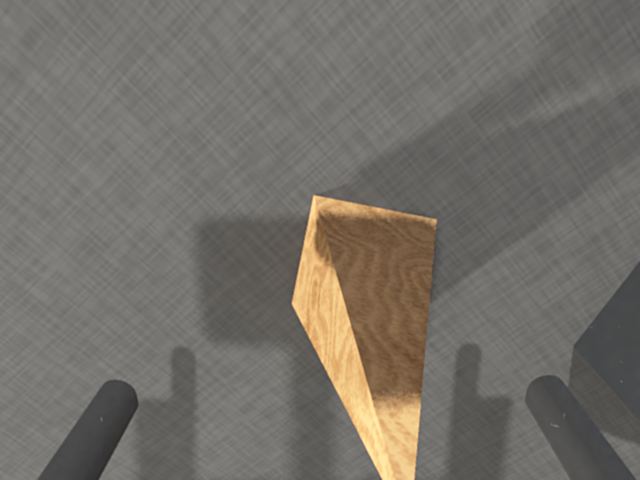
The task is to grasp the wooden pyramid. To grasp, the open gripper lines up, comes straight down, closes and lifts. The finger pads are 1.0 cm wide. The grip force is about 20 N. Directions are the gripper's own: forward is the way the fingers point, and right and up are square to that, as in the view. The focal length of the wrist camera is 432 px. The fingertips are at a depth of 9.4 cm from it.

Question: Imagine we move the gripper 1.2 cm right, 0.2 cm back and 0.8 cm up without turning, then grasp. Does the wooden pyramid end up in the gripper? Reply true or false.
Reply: true
